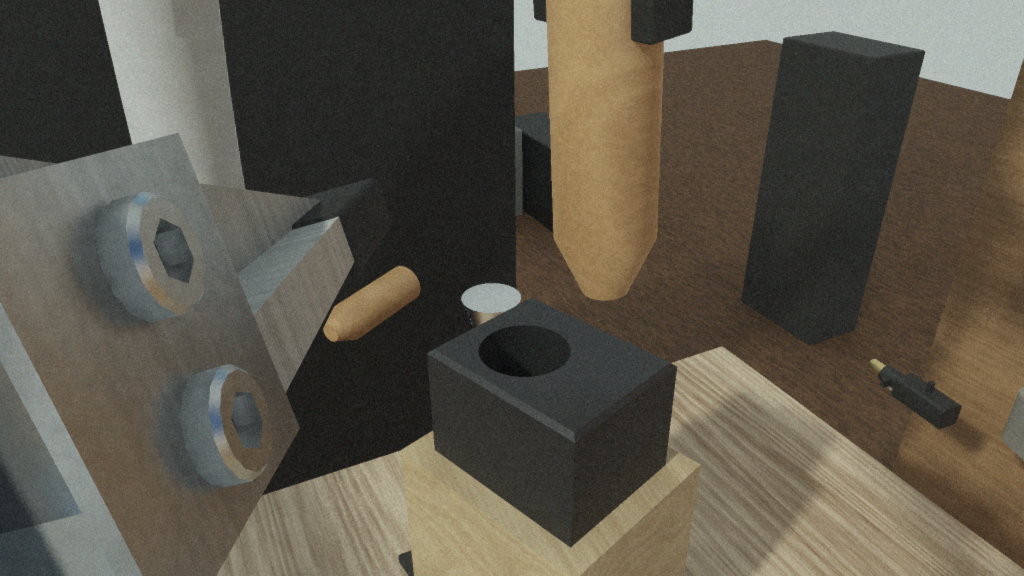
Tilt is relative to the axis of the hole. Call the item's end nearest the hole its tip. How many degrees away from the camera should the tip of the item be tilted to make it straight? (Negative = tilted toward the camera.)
2°
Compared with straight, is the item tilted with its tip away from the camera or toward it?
It's tilted with its tip toward the camera.
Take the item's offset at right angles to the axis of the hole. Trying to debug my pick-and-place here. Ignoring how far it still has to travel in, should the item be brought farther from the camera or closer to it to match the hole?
Farther
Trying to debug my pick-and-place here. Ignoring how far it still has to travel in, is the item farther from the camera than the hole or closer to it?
Closer
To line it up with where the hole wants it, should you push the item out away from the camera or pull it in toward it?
Push out
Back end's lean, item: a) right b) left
b
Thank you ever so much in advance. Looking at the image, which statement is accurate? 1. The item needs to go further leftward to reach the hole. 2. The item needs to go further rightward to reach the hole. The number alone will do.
1
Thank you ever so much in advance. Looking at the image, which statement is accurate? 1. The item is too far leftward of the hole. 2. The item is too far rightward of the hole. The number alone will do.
2
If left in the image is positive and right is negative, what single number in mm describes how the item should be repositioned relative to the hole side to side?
+23.8 mm
